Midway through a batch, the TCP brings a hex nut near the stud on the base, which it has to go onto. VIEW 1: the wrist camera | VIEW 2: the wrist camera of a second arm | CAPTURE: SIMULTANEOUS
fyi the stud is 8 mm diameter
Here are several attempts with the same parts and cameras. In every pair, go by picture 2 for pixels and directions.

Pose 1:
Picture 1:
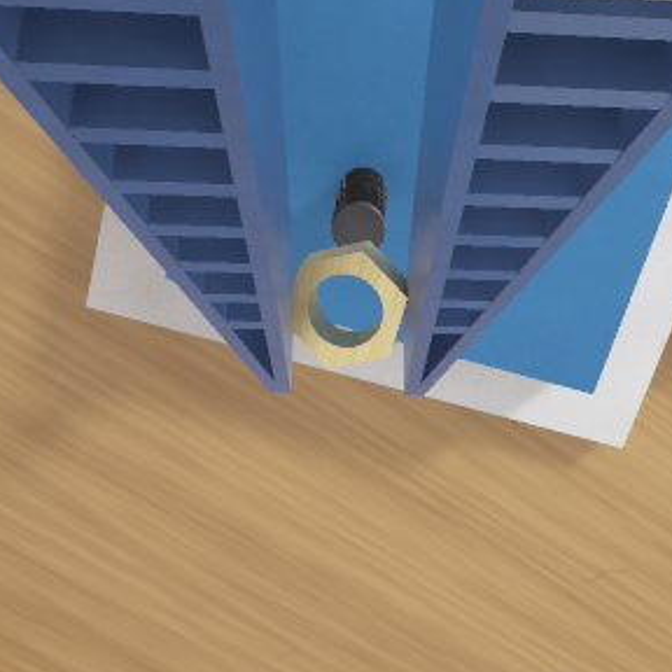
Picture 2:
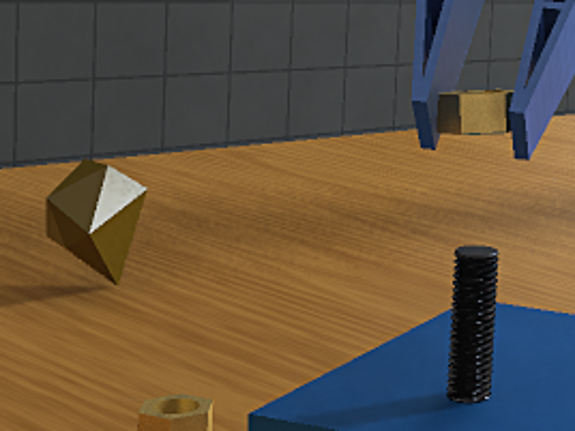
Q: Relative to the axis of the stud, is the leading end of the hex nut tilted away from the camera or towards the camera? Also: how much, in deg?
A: Towards, 4.4°

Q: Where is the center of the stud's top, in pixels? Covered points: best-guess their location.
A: [476, 250]

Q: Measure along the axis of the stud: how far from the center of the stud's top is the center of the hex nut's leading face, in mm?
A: 21.6 mm

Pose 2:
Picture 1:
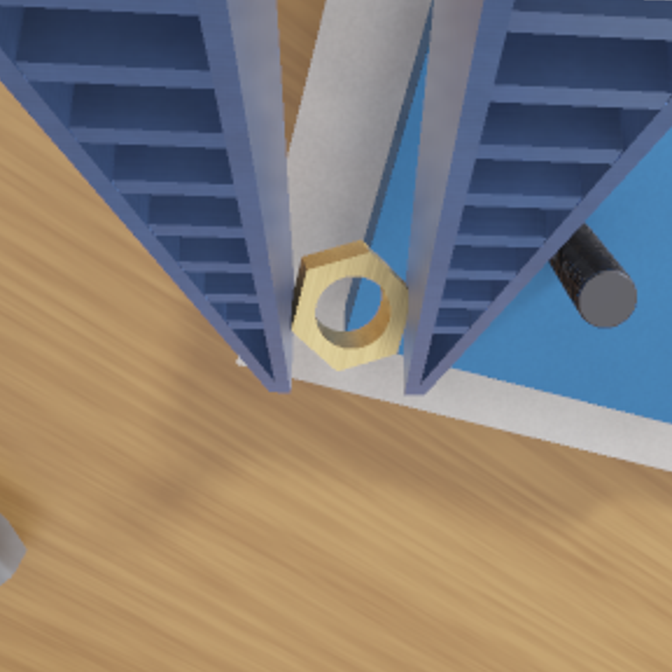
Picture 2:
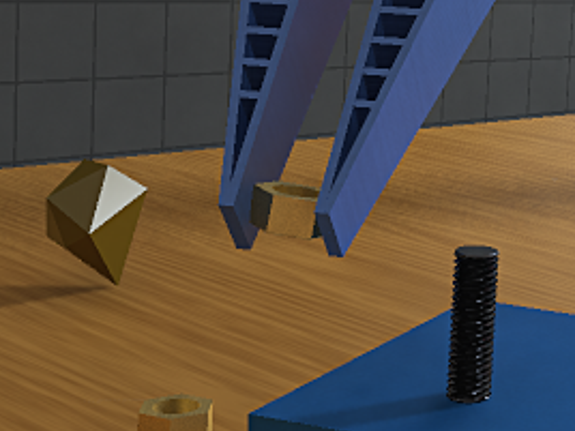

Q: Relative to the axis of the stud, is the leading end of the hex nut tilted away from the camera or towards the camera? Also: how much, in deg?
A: Towards, 0.6°

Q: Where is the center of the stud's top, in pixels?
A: [476, 250]

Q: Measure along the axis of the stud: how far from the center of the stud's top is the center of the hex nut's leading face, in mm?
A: 1.2 mm

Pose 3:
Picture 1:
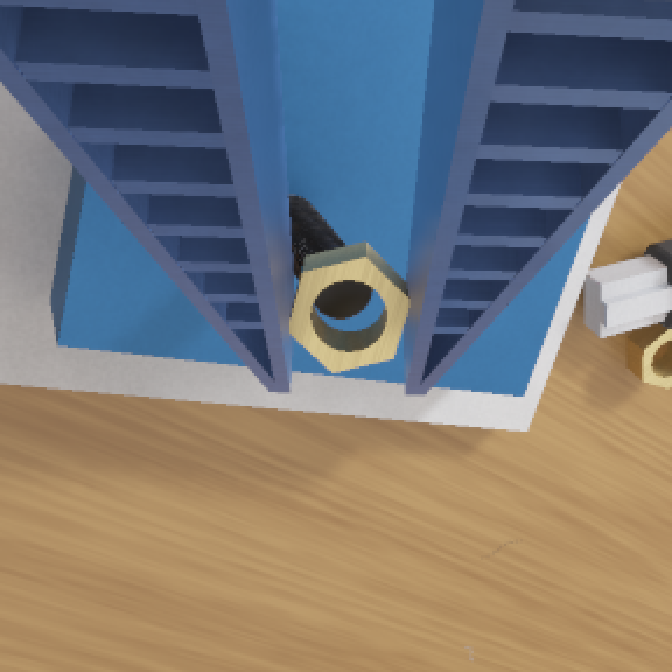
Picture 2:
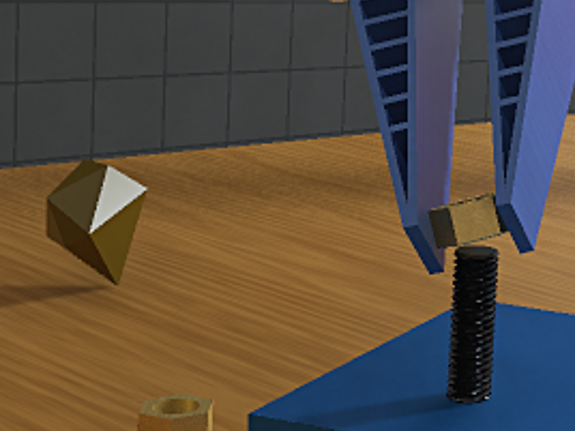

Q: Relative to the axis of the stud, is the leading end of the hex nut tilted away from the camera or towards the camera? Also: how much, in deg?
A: Towards, 8.6°

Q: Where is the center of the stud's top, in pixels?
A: [476, 250]

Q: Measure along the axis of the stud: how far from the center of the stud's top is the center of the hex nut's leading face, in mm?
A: 2.1 mm

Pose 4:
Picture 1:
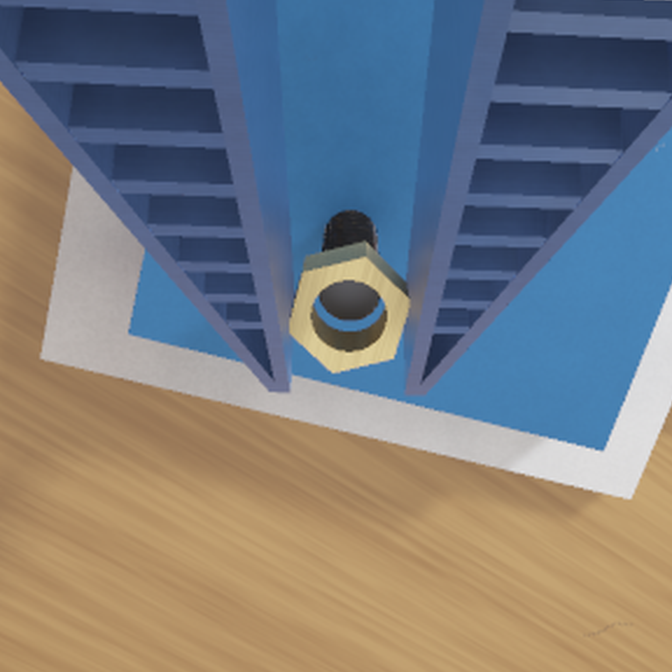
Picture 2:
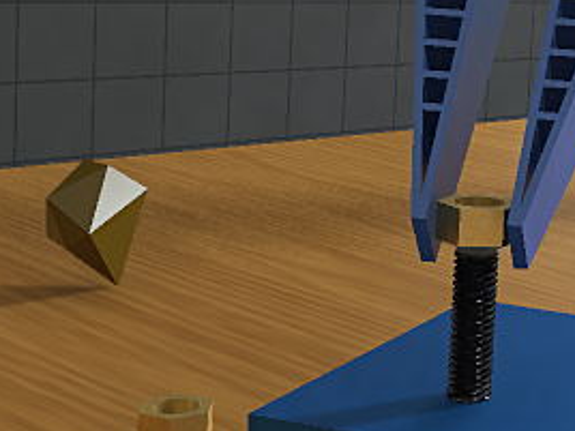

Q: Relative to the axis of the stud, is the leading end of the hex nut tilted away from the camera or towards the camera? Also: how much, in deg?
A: 0.0°

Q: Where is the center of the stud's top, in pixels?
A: [476, 250]

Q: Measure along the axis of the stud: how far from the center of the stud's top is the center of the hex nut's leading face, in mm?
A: 1.9 mm
